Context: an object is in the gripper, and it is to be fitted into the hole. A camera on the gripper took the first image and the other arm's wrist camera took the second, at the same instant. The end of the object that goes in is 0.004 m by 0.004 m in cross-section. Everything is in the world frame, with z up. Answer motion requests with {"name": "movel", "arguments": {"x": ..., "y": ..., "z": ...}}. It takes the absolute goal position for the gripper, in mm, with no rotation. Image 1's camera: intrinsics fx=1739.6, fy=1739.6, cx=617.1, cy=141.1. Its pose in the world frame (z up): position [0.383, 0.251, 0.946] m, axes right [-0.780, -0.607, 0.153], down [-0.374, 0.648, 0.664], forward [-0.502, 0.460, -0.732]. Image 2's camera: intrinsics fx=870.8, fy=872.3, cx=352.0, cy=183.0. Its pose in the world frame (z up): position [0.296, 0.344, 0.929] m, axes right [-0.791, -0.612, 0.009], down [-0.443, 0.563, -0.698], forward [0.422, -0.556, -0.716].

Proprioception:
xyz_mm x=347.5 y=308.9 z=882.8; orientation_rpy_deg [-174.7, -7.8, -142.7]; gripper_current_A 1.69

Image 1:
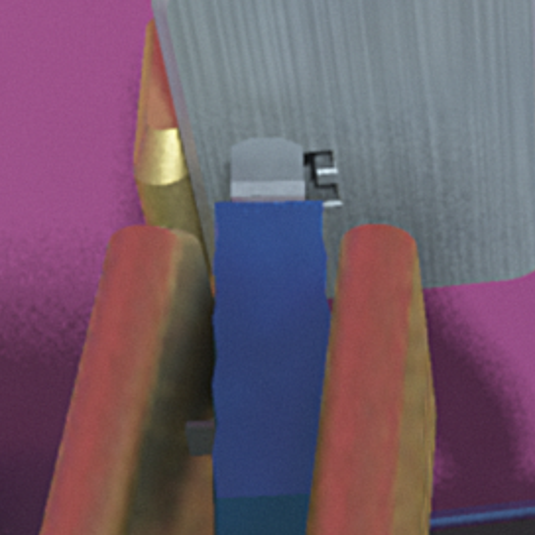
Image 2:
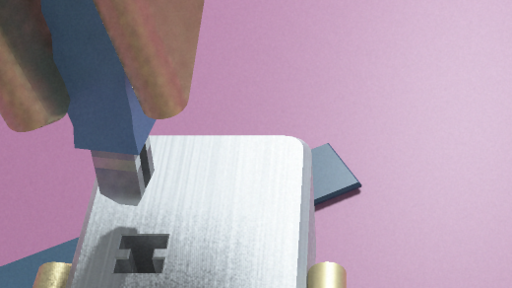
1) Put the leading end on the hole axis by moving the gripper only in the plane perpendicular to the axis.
{"name": "movel", "arguments": {"x": 343.4, "y": 311.9, "z": 882.7}}

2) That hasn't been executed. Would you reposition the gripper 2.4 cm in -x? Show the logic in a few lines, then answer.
Now at x=347.5 y=308.9 z=882.8
Move by x=-24.0 y=0.0 z=0.0
x: 347.5 - 24.0 = 323.5
y: 308.9 + 0.0 = 308.9
z: 882.8 + 0.0 = 882.8
Final answer: {"name": "movel", "arguments": {"x": 323.5, "y": 308.9, "z": 882.8}}

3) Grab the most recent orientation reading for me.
[-174.7, -7.8, -142.7]
